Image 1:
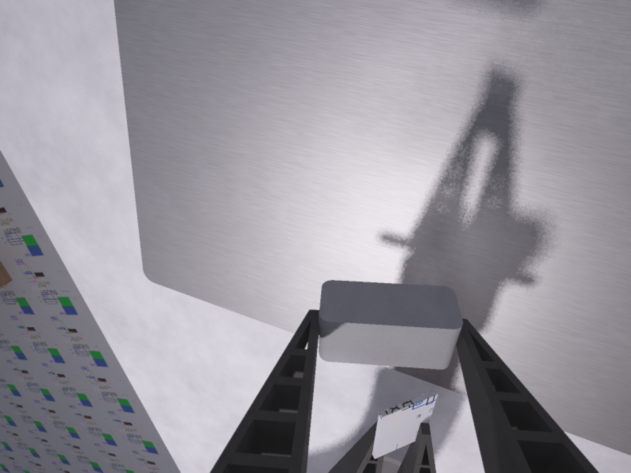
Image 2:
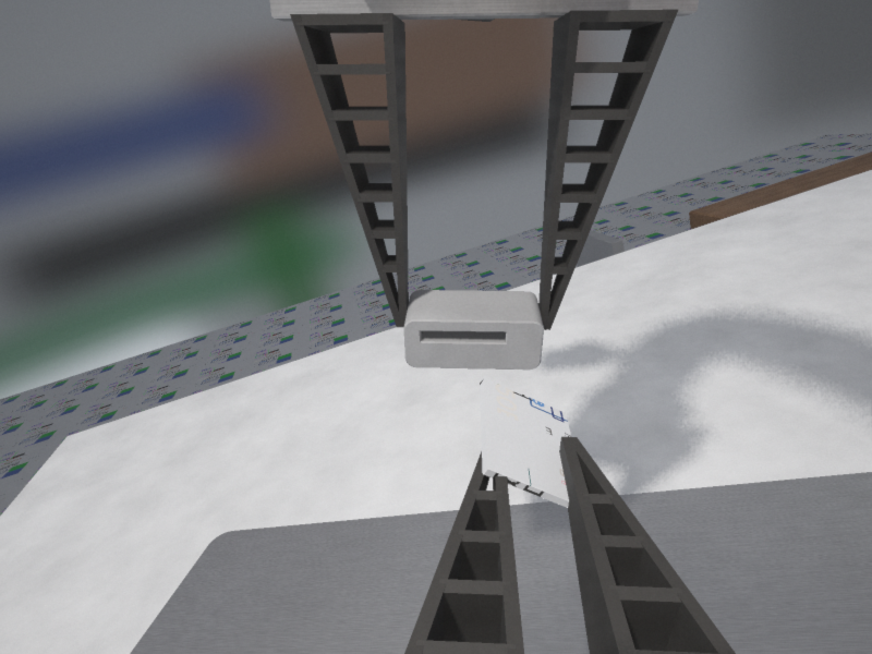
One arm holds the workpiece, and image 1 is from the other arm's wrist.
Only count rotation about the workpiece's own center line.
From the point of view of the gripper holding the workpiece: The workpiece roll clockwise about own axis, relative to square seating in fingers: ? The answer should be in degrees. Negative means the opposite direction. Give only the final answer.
27
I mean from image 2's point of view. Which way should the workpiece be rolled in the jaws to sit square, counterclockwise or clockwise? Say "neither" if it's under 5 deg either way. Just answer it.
Counterclockwise
